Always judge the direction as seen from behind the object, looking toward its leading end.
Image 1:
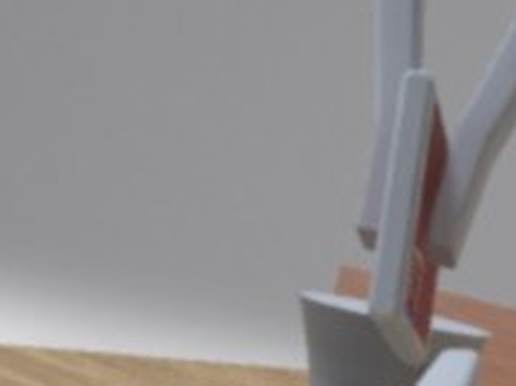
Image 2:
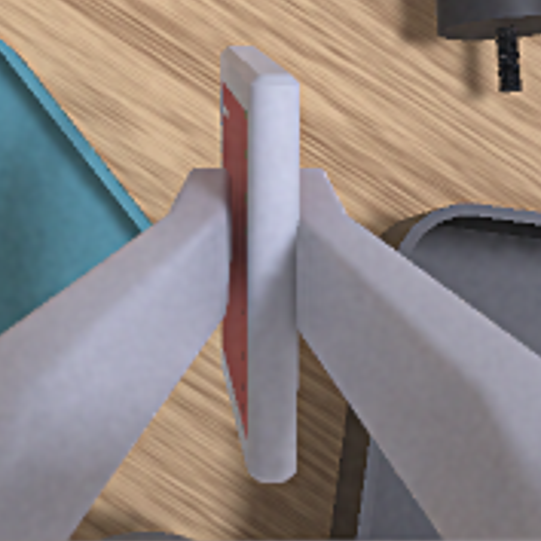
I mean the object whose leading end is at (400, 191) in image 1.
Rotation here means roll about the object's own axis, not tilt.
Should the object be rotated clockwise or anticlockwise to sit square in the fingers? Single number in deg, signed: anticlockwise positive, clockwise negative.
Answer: +6

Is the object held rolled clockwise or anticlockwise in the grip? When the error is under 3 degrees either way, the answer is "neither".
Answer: Clockwise
